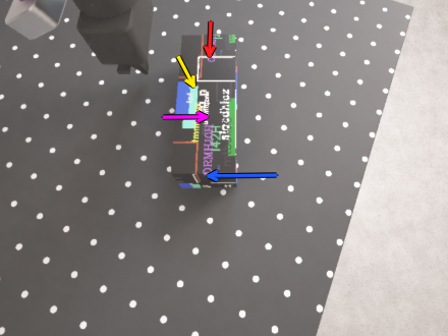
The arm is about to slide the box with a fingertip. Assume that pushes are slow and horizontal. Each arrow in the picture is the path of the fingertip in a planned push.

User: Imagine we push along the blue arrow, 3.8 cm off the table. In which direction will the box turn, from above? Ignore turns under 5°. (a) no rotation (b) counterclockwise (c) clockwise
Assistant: c
